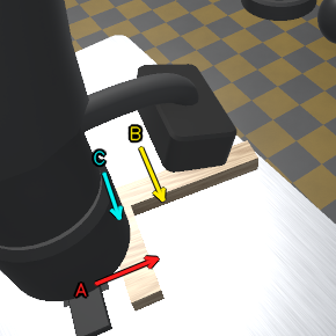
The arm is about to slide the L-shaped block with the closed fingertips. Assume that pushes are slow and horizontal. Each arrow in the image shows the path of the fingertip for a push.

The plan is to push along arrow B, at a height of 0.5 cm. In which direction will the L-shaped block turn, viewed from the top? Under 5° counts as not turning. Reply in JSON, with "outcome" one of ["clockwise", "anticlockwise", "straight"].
{"outcome": "straight"}
